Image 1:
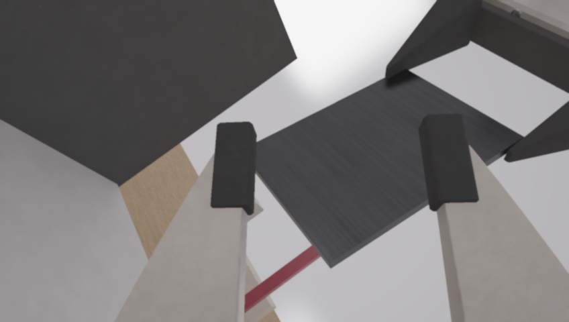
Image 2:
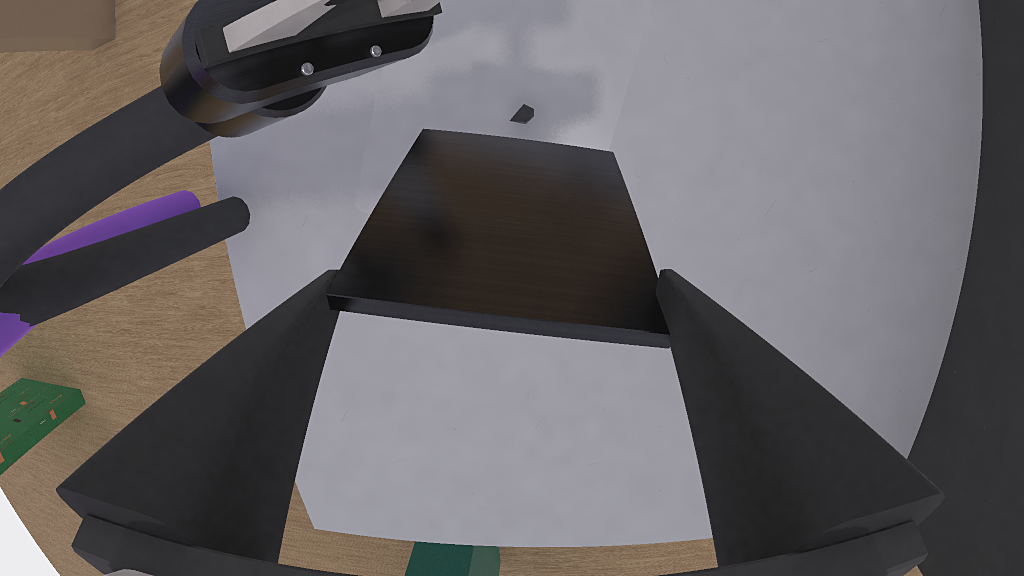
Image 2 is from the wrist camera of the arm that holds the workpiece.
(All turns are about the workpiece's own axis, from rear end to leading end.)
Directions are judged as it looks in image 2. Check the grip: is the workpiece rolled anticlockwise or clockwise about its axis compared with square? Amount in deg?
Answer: Clockwise, 6°
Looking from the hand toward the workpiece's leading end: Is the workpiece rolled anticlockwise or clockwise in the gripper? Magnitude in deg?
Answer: Clockwise, 6°
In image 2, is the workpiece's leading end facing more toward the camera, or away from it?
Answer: Away
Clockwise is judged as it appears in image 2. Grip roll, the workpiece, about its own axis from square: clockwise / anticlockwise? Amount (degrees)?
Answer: Clockwise, 6°
